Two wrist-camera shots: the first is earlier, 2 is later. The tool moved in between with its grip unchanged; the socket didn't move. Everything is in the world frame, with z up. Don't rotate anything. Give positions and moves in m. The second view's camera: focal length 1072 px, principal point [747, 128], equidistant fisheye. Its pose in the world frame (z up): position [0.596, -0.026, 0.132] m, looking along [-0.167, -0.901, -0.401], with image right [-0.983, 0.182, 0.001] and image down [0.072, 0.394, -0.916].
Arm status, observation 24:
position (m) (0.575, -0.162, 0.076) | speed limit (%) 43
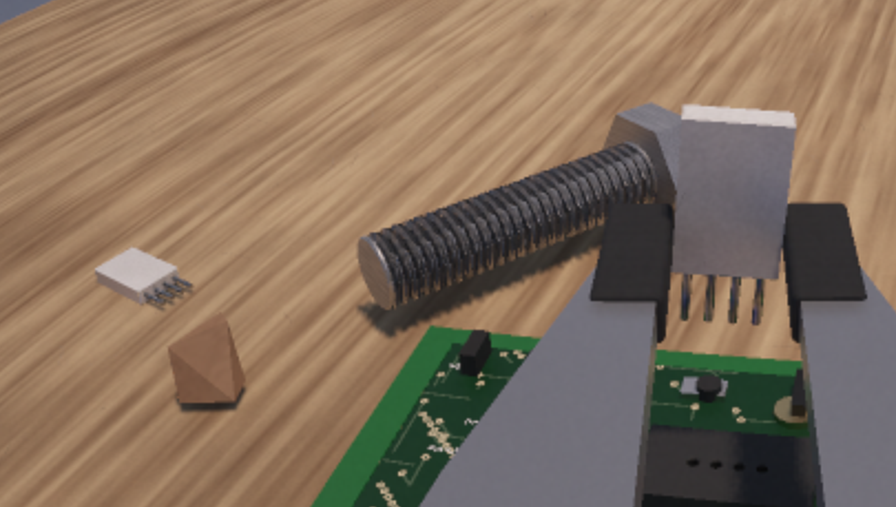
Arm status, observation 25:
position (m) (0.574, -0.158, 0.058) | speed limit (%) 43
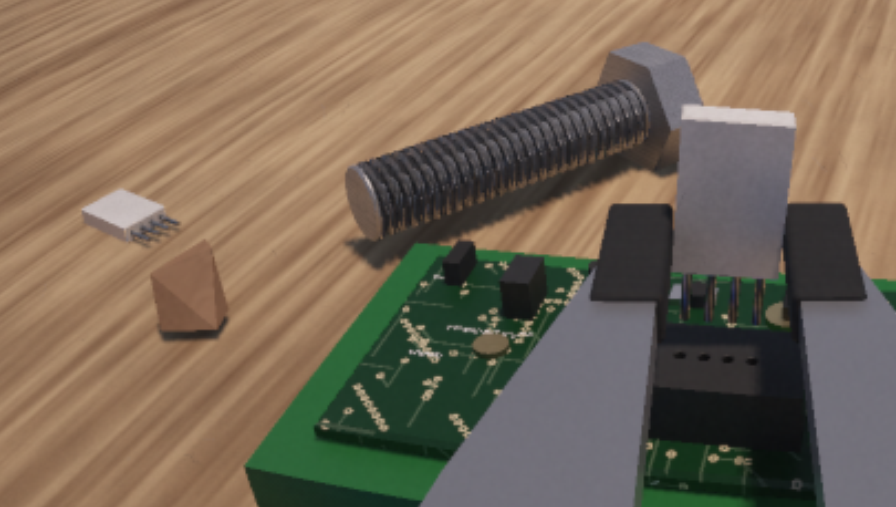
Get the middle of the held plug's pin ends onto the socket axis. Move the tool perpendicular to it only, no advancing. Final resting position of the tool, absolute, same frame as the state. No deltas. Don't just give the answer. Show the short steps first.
Now at (0.574, -0.158, 0.058)
Move by (0.001, 0.004, 0.000)
x: 0.574 + 0.001 = 0.575
y: -0.158 + 0.004 = -0.154
z: 0.058 + 0.000 = 0.058
Answer: (0.575, -0.154, 0.058)
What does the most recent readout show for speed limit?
43%
